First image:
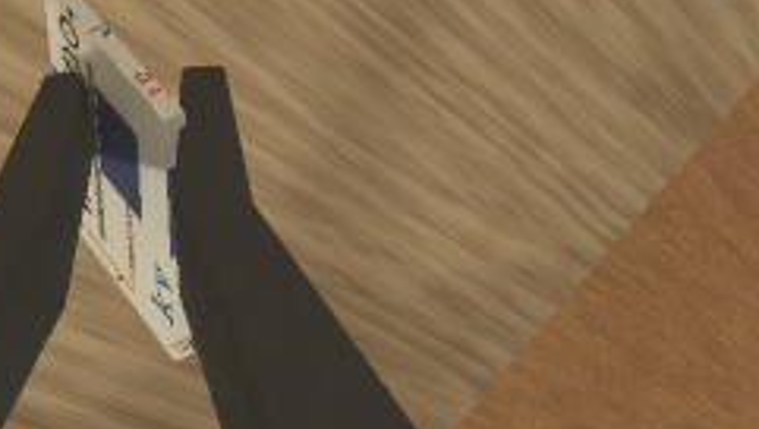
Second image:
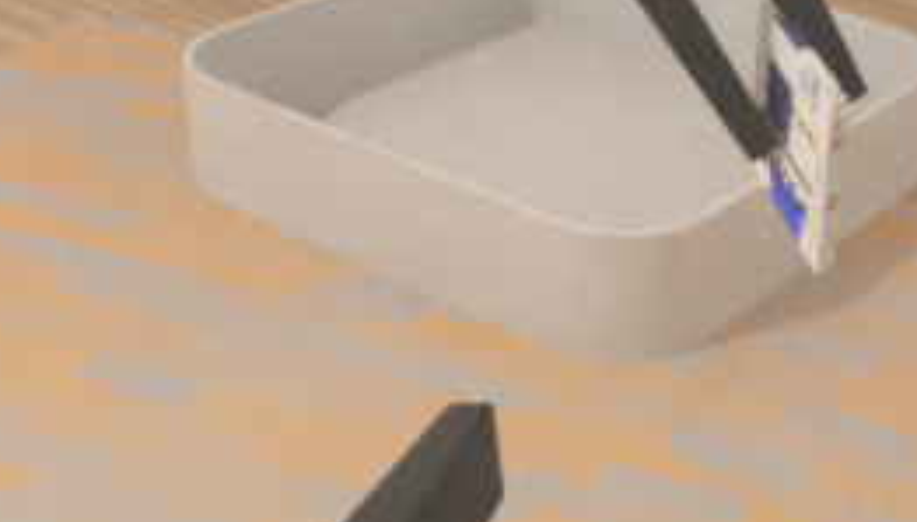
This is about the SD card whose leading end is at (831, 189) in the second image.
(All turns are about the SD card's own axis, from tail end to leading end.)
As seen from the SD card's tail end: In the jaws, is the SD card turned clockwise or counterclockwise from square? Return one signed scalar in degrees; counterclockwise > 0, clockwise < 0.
30
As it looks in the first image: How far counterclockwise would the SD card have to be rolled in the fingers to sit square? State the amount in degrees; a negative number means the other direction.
-30
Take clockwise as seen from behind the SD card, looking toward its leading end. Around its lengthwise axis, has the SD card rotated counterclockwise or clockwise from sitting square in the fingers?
counterclockwise
